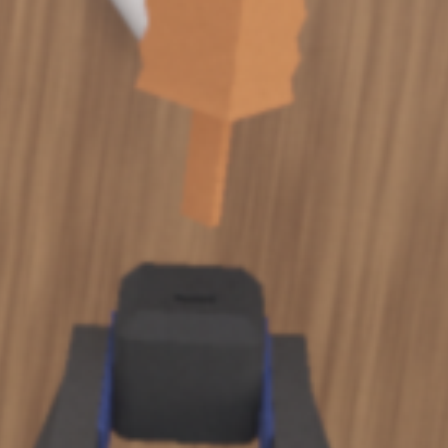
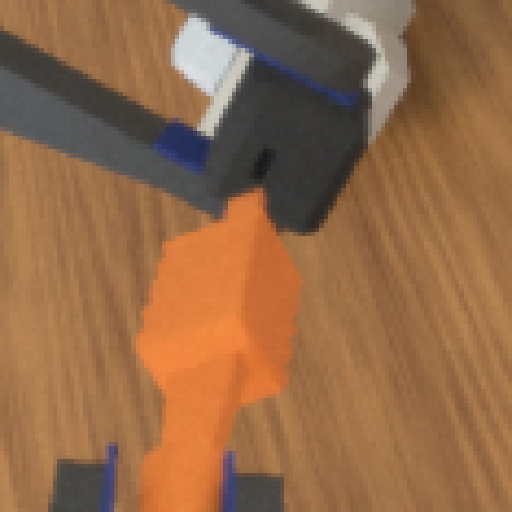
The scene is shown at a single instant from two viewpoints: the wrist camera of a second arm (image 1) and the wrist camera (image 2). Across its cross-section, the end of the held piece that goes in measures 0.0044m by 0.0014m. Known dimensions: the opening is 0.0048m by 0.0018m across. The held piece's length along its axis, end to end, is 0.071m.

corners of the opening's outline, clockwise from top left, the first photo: (176,292), (217,294), (217,302), (176,300)
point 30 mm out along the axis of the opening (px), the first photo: (210,45)
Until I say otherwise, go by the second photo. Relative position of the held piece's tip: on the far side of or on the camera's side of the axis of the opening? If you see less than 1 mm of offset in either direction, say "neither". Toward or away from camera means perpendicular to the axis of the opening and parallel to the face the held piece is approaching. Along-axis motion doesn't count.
neither
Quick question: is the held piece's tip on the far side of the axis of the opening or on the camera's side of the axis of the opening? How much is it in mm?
camera's side, 0.4 mm
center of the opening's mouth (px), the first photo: (196,297)
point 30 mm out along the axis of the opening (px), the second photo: (238,284)
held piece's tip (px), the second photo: (247,198)
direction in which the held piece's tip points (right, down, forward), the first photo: [-0.10, 0.90, 0.42]
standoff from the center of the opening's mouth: 10.4 mm
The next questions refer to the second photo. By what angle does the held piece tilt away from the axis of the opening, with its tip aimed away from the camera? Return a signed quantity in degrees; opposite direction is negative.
-3
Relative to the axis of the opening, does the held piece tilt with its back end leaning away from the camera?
yes
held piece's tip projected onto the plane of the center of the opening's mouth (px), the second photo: (255,161)
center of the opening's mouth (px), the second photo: (262,165)
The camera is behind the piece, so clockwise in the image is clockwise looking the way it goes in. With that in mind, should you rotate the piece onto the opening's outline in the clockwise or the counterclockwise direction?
Rotate it in the counterclockwise direction.
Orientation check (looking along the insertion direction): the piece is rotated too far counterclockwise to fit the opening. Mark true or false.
False
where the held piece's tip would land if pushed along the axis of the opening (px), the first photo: (195,302)
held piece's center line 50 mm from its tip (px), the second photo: (190,460)
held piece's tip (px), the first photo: (199,219)
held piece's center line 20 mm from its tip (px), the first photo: (220,44)
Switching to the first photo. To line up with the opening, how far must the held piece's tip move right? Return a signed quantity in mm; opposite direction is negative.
0.1
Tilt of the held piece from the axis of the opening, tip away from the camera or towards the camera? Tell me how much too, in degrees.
towards, 1 deg
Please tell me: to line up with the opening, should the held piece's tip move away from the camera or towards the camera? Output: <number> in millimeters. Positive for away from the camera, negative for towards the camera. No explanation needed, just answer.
1.1
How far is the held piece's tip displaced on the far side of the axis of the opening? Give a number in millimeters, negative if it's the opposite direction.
-1.1
